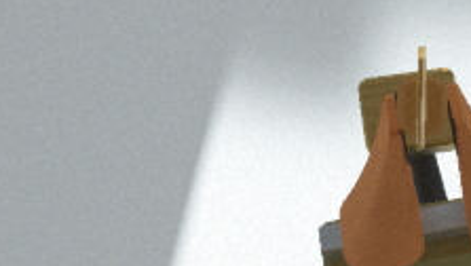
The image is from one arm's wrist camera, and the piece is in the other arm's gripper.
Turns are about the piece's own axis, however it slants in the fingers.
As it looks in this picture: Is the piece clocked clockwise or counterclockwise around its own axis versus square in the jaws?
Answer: clockwise
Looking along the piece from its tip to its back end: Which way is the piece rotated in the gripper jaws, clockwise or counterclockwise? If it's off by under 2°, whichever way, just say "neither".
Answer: clockwise
